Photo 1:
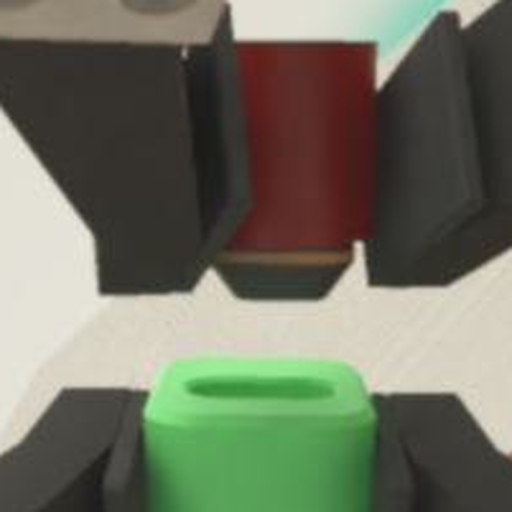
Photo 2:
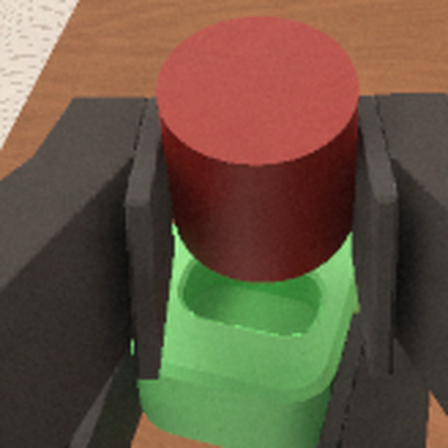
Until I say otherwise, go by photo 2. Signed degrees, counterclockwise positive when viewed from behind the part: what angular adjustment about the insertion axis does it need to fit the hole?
+3

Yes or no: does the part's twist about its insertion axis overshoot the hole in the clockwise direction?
Yes

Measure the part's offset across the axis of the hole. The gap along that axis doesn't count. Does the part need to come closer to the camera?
No.

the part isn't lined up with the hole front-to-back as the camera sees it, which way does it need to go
back, away from the camera

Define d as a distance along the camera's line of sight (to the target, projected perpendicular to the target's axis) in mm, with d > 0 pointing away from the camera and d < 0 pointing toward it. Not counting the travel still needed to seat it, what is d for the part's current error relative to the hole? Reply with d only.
-0.8

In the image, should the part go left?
Yes

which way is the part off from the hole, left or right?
right

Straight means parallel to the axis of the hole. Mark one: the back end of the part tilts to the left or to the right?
left

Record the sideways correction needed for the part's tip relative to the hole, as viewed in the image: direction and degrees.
Left, 2°

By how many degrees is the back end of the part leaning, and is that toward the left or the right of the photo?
2°, toward the left.

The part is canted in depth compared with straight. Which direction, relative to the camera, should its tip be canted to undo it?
Toward the camera

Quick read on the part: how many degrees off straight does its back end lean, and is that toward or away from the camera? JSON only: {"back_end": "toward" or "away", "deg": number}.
{"back_end": "toward", "deg": 2}

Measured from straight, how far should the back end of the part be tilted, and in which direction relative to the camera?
2°, away from the camera

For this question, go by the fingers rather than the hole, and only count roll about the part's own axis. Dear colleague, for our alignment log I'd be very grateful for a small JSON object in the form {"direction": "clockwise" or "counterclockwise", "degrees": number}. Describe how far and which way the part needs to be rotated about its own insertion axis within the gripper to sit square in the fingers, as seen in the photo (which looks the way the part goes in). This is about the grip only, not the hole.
{"direction": "counterclockwise", "degrees": 19}
